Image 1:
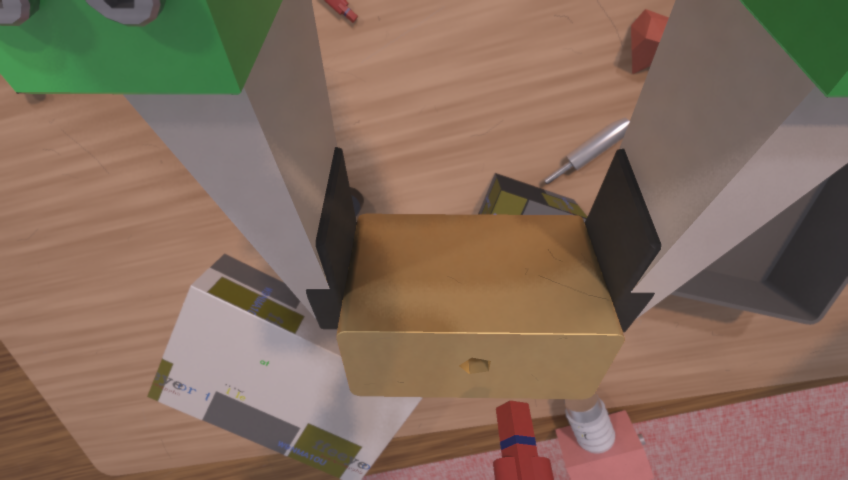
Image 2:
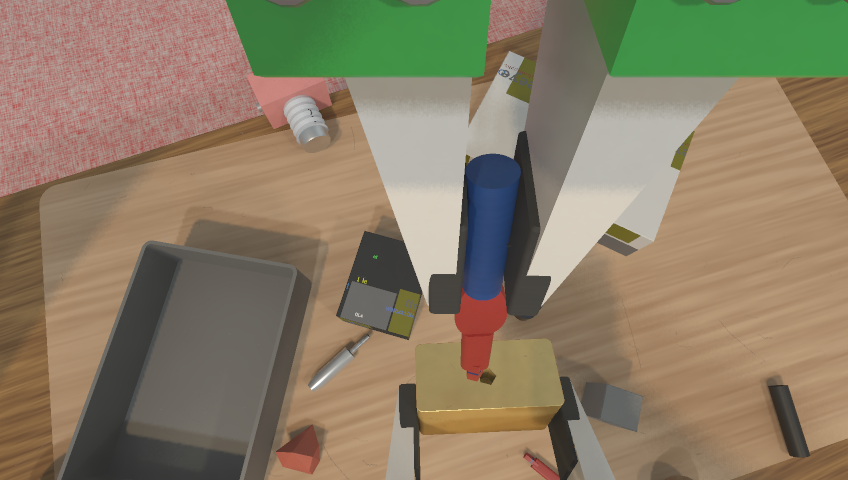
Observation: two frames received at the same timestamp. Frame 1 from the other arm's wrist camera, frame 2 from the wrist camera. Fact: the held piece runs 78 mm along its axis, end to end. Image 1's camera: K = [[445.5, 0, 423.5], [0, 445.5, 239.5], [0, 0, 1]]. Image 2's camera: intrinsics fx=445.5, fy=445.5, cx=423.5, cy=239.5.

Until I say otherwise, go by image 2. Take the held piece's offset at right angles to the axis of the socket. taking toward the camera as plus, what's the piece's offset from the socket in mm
+3 mm

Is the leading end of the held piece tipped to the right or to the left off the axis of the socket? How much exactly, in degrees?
Right, 2°

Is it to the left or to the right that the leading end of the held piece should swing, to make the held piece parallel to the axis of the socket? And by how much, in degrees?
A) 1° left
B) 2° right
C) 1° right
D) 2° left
D

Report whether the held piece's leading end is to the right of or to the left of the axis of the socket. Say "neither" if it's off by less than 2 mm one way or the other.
Left

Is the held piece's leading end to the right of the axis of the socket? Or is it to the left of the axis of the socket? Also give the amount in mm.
Left, 4 mm

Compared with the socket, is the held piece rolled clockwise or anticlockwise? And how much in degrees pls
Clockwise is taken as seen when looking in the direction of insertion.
Clockwise, 1°
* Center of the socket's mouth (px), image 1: [475, 366]
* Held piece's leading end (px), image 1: [512, 407]
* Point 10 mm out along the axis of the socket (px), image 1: [480, 430]
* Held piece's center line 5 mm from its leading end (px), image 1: [518, 443]
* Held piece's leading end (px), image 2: [473, 373]
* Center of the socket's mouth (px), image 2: [487, 376]
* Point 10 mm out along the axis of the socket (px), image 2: [490, 363]
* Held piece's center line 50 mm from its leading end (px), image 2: [482, 277]
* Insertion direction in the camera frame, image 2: [0.02, 0.61, 0.80]
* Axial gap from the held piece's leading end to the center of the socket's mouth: 7 mm
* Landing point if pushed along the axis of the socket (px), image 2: [472, 383]
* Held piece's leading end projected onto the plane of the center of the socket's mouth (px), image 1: [506, 360]

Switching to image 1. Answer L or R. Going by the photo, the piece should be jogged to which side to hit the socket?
L

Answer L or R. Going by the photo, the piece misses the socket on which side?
R
